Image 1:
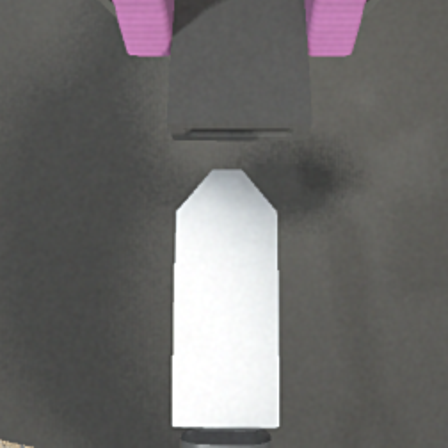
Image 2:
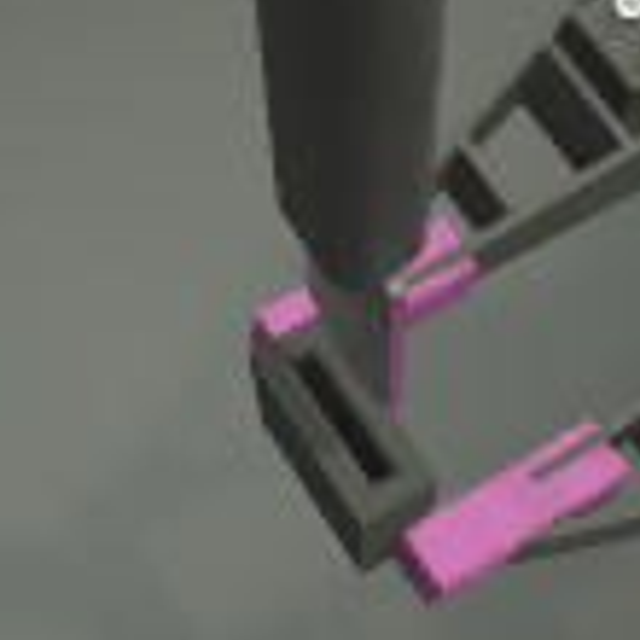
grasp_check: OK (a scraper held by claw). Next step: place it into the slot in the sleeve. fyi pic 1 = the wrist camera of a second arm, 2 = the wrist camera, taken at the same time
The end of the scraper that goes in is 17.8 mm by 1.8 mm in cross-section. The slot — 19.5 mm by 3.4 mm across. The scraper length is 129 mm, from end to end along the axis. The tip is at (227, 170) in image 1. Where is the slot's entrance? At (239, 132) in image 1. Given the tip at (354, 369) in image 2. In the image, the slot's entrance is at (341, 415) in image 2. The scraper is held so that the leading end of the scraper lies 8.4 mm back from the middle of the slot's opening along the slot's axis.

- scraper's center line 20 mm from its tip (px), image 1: (226, 278)
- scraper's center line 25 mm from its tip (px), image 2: (352, 300)
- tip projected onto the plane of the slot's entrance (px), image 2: (354, 389)
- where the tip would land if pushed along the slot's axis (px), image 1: (227, 127)
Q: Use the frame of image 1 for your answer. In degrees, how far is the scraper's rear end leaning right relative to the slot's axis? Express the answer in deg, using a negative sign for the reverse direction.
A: 0
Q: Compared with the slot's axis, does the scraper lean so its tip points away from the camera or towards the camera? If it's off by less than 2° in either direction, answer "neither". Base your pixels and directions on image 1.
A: neither
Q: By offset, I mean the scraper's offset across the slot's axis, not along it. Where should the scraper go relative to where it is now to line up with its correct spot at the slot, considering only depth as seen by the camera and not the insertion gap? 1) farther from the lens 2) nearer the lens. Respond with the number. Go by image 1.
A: 1
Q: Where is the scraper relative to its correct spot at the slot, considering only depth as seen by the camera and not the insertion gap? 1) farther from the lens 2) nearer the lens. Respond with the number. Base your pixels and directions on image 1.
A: 2
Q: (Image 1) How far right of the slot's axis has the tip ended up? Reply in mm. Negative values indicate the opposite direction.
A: -2
